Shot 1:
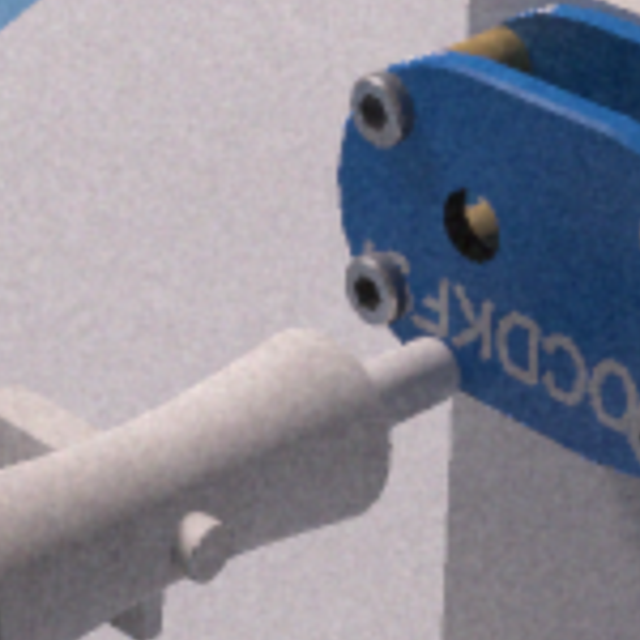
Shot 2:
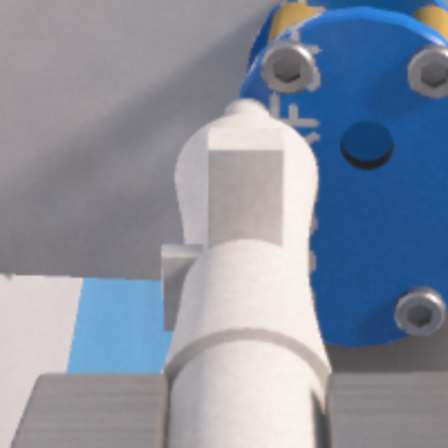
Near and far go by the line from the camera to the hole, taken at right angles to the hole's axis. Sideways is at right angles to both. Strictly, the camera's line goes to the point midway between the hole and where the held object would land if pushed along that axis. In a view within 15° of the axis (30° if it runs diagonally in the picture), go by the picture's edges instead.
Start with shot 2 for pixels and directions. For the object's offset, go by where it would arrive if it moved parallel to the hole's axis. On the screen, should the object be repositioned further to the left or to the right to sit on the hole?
It should be repositioned further to the right.
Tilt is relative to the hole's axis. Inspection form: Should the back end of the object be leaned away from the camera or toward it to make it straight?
The back end should be leaned 3.2° toward the camera.
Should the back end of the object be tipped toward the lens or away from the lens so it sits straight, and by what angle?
Toward the lens, 3.2°
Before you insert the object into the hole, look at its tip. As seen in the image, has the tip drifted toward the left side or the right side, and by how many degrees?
The left side, 5.2 degrees
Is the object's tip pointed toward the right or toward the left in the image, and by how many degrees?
Toward the left, 5.2°
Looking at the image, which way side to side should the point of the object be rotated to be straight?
Right
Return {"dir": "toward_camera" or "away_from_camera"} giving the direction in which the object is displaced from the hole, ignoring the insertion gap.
{"dir": "toward_camera"}
